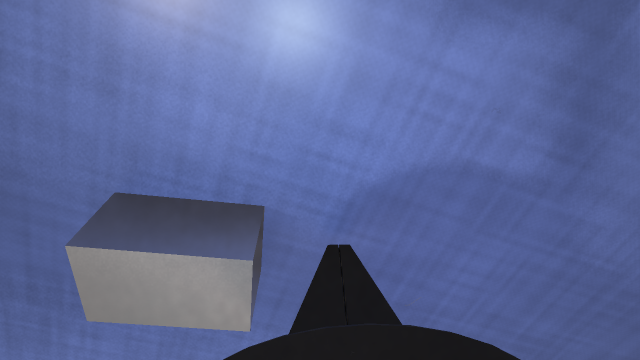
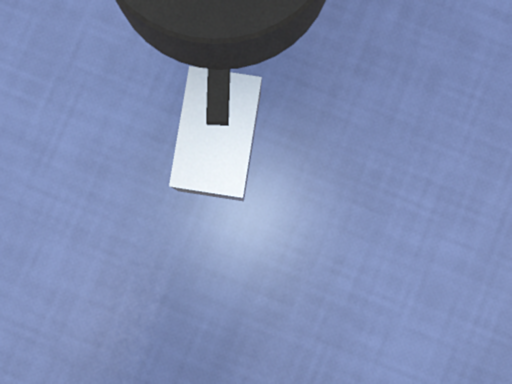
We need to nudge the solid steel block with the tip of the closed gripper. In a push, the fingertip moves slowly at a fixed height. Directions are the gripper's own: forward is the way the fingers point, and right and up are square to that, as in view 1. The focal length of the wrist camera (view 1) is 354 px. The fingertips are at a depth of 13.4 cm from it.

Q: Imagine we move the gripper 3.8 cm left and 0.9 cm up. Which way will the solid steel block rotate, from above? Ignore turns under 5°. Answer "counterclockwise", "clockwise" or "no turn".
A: counterclockwise

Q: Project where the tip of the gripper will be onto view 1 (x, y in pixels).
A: [235, 232]

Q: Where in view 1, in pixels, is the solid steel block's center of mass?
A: [180, 260]
